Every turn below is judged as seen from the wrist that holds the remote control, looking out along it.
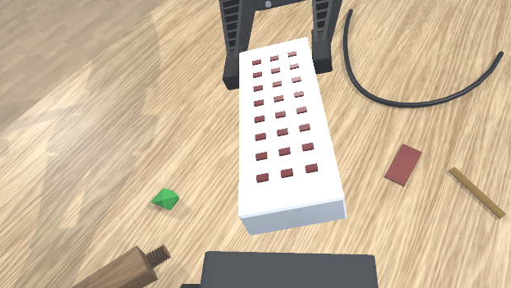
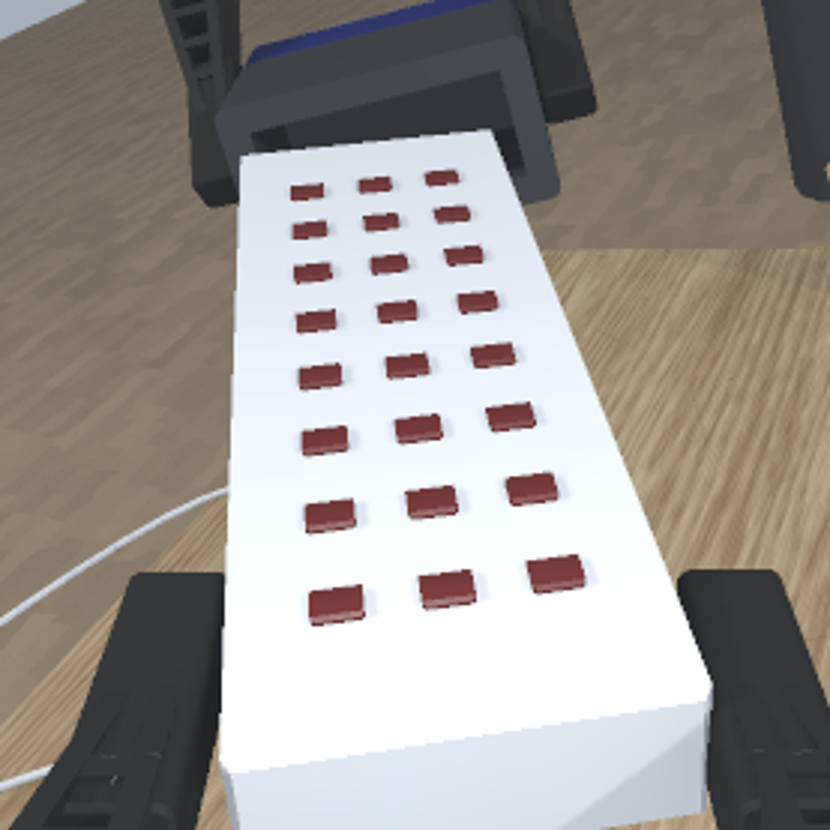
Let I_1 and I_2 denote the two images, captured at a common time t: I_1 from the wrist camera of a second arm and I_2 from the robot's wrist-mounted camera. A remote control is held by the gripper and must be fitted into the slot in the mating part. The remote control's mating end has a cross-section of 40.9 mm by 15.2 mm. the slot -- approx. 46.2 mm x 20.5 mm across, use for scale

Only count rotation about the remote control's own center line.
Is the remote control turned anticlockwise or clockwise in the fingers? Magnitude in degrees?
Anticlockwise, 2.8°

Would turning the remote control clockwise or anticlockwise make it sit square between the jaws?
Clockwise

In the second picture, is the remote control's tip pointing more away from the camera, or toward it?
Away
